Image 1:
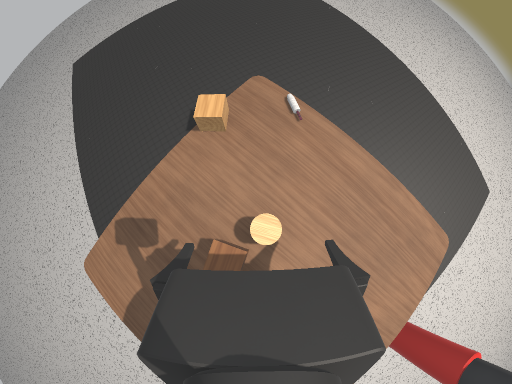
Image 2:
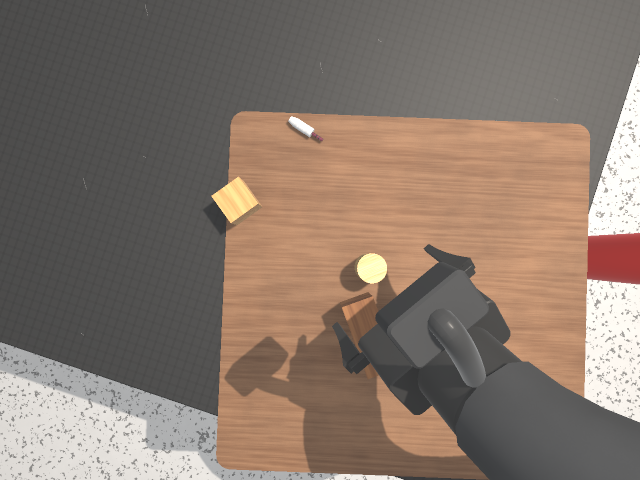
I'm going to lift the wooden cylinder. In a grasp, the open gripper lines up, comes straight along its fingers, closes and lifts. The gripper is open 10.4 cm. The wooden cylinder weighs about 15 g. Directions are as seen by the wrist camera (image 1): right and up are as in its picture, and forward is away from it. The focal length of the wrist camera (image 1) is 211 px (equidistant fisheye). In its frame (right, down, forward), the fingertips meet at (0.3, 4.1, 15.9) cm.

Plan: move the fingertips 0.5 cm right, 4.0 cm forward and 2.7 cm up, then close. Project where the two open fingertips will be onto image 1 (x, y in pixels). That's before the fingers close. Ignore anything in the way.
(210, 207) and (318, 205)

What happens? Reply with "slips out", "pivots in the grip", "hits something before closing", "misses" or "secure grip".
misses

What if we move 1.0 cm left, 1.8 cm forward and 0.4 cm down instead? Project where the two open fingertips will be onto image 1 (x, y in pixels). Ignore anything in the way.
(188, 244) and (307, 242)

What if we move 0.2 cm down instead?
(194, 247) and (324, 244)

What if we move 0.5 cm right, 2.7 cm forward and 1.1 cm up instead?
(206, 226) and (321, 223)

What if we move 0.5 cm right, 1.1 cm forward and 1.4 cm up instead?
(203, 226) and (327, 222)

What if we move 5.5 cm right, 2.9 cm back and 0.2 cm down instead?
(264, 261) and (401, 248)

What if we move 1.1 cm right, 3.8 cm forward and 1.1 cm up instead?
(215, 224) and (323, 221)

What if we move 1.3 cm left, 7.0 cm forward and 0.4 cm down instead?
(200, 232) and (293, 231)
